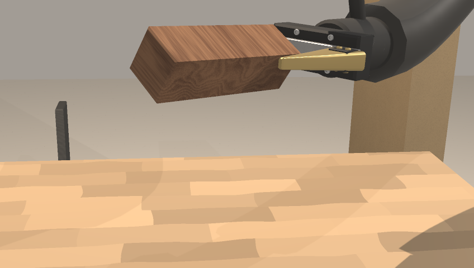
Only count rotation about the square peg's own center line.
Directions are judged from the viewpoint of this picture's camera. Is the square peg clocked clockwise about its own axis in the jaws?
Yes

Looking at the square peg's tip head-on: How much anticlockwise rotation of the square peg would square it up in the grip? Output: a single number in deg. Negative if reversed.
31

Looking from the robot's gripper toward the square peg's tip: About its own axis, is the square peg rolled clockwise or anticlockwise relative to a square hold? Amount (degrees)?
31 deg anticlockwise

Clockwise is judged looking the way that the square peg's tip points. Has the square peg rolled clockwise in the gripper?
No
